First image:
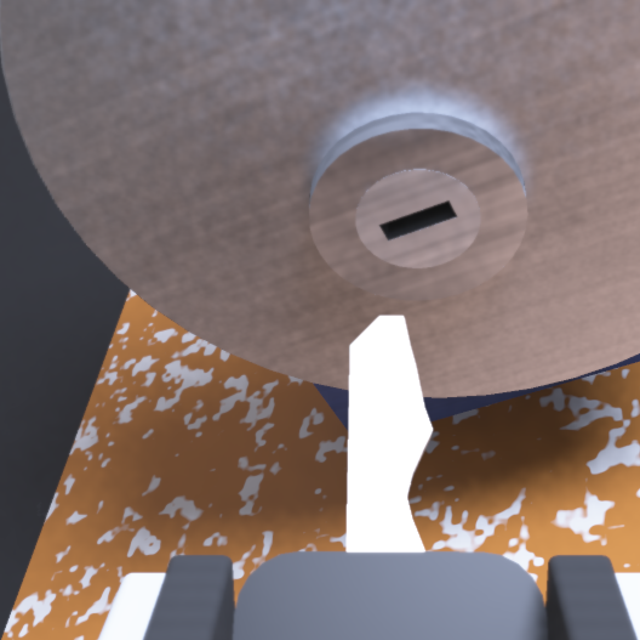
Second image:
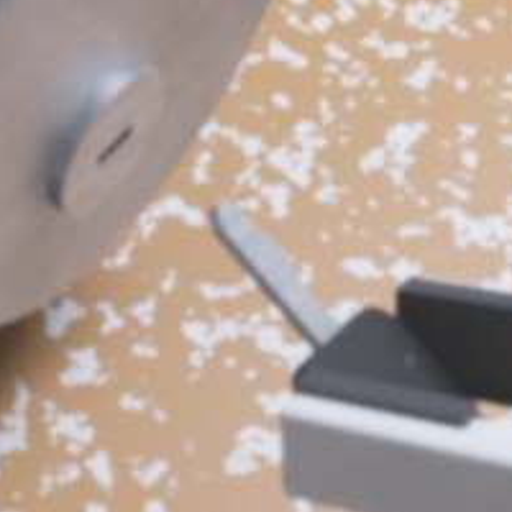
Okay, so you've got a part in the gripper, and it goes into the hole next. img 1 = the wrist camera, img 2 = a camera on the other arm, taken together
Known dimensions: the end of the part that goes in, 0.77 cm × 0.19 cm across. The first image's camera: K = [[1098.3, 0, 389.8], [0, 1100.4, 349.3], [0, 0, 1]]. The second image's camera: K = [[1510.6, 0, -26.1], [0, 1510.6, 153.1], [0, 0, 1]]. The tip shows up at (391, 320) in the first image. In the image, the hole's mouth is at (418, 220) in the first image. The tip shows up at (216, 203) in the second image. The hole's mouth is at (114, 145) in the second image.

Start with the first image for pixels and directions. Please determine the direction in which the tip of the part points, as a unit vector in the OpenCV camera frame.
[0.00, -0.92, 0.39]

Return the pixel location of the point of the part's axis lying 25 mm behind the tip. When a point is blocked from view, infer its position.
(390, 581)

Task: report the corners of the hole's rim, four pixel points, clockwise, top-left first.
(378, 224), (449, 200), (457, 216), (388, 240)

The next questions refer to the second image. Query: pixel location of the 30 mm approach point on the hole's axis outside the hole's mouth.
(296, 256)

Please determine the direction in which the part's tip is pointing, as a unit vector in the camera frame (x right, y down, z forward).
[-0.62, -0.76, 0.20]

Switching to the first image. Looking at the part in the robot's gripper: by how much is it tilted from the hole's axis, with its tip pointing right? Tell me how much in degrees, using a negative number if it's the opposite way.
0.6

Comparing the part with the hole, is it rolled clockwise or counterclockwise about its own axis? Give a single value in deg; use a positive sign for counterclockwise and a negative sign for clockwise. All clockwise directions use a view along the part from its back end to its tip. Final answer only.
-24.1

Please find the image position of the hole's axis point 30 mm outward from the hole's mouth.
(423, 431)

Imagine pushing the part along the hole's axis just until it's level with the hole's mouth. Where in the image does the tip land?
(391, 204)

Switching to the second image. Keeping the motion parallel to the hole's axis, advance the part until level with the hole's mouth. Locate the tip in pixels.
(108, 138)

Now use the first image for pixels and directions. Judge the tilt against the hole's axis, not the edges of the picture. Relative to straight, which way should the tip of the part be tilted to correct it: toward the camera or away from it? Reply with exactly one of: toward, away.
away

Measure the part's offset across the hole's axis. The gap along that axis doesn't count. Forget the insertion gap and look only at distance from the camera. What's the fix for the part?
Move it away from the camera.

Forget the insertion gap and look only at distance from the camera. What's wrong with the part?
Too close to the camera.

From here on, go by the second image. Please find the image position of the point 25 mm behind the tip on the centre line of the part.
(341, 350)

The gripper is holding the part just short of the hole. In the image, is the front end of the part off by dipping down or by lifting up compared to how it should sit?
up

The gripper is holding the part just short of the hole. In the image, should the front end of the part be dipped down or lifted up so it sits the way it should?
down

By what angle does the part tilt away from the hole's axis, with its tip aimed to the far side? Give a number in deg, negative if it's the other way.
-11.3

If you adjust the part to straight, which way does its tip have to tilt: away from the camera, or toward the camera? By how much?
Away from the camera, 11.3 degrees
